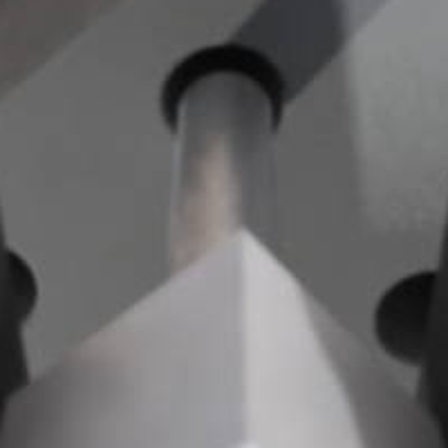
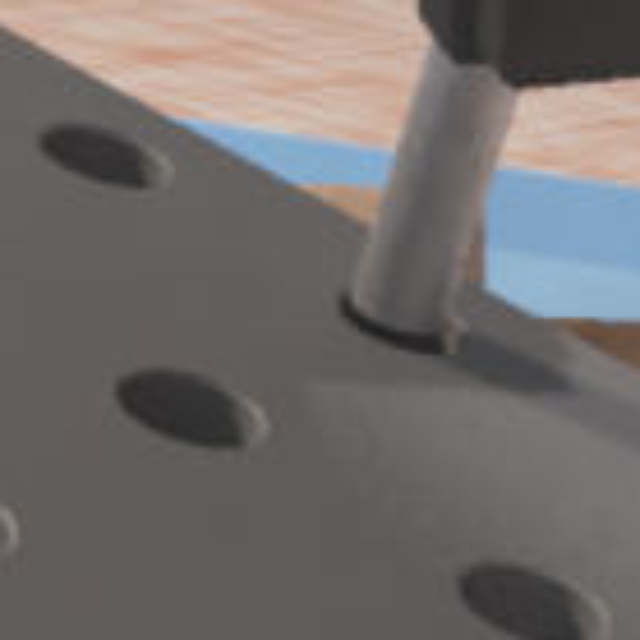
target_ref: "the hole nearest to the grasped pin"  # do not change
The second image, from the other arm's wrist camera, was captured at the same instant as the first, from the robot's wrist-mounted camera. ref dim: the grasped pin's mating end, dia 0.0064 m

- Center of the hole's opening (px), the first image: x=225, y=102
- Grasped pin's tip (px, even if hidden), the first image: x=225, y=110
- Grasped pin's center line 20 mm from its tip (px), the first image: x=224, y=276
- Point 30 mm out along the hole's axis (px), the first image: x=225, y=386
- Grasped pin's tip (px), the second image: x=396, y=316
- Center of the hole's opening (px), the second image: x=403, y=319
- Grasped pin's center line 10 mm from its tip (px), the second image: x=439, y=178
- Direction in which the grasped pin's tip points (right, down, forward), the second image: [-0.32, 0.82, 0.47]
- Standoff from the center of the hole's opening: 0 mm
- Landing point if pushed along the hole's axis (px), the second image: x=395, y=318
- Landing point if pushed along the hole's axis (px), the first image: x=225, y=109
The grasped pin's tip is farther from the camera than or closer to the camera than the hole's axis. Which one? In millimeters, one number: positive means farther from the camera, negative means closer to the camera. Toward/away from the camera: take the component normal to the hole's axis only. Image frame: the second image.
0
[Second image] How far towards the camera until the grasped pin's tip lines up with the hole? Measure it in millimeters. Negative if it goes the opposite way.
0
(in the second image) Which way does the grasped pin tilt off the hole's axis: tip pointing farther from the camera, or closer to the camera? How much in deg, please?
0.1 degrees closer
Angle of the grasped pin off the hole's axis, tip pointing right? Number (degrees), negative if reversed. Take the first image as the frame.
0.1
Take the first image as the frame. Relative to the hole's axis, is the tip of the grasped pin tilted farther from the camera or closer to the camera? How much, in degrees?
0.2 degrees closer
